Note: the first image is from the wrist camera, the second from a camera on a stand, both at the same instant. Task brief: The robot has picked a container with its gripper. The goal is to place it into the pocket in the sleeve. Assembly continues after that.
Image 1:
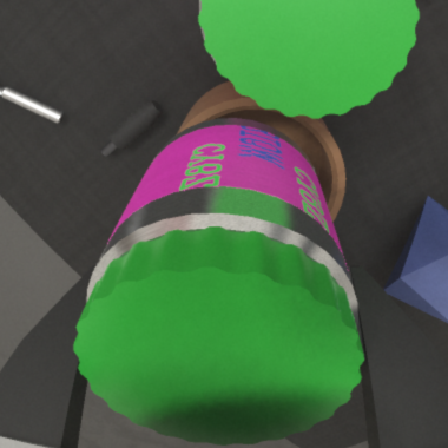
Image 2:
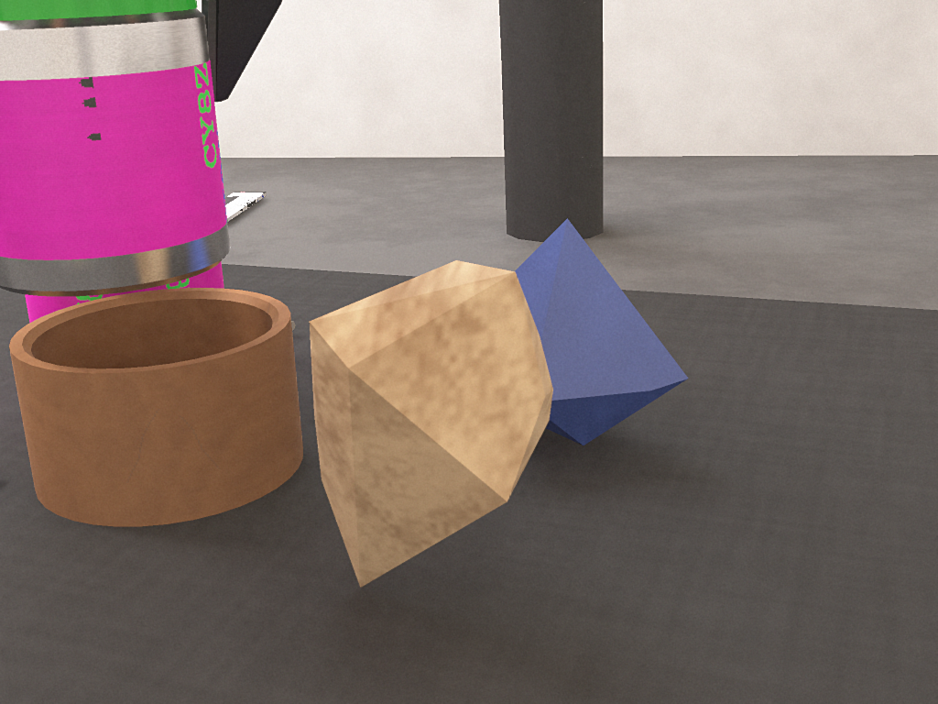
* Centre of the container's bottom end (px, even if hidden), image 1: x=231, y=201
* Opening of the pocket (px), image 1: x=254, y=188
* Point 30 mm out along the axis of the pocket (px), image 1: x=254, y=227
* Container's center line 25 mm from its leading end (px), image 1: x=228, y=239
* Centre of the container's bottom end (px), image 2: x=111, y=265
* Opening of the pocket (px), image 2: x=153, y=325
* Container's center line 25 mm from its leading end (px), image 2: x=98, y=174
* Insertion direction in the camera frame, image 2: [0.04, 0.94, 0.33]
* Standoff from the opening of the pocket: 18.3 mm
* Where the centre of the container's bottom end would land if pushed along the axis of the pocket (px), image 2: x=120, y=328
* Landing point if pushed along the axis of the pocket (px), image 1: x=233, y=180
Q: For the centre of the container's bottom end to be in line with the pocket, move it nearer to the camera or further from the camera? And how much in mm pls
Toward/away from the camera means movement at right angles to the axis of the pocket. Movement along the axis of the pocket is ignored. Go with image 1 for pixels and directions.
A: 3.3 mm further
